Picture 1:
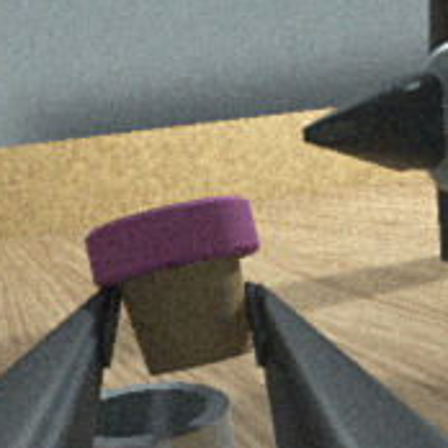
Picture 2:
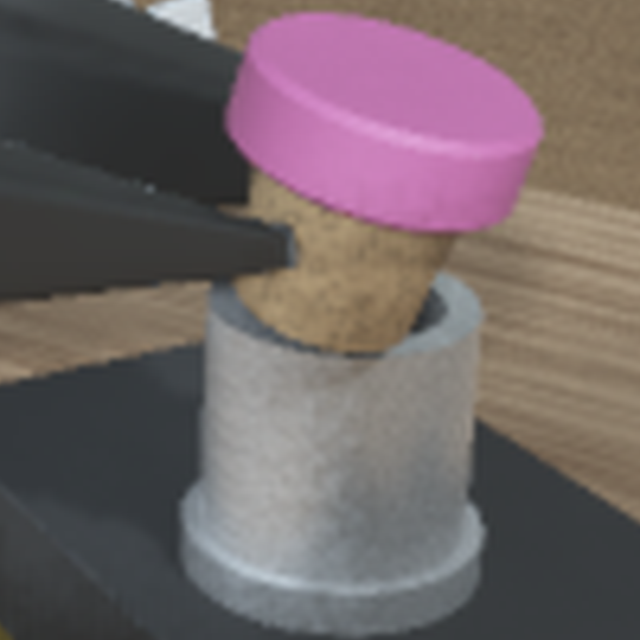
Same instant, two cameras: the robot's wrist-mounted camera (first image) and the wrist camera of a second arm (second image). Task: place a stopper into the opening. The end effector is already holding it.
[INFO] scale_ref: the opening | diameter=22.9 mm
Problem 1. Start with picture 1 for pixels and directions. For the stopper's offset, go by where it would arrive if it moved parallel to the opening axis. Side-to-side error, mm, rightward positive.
11 mm
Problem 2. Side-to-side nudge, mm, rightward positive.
-11 mm
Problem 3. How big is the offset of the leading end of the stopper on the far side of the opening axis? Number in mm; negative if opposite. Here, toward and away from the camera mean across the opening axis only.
+7
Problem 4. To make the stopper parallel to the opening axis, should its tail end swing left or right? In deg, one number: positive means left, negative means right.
-5.9
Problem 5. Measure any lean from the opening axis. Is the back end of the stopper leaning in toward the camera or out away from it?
away
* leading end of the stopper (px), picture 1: (200, 363)
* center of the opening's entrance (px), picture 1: (140, 411)
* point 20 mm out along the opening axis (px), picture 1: (125, 296)
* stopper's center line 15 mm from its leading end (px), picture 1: (181, 281)
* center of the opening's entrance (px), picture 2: (343, 300)
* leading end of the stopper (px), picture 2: (320, 304)
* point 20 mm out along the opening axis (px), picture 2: (353, 130)
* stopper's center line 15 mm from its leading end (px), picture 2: (362, 179)
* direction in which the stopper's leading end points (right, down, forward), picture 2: [-0.24, 0.88, 0.41]
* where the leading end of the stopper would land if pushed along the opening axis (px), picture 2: (318, 347)
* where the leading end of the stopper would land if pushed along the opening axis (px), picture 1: (204, 389)
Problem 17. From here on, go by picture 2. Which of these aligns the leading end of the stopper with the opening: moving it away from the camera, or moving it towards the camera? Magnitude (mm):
13 mm away
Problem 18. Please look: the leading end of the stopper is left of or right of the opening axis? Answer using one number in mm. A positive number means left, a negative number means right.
+2
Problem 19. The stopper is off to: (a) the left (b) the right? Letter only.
a
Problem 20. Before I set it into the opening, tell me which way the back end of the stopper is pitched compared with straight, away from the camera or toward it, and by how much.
Toward the camera by 4.4°
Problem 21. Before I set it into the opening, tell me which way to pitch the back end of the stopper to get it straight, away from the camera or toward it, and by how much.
Away from the camera by 4.4°
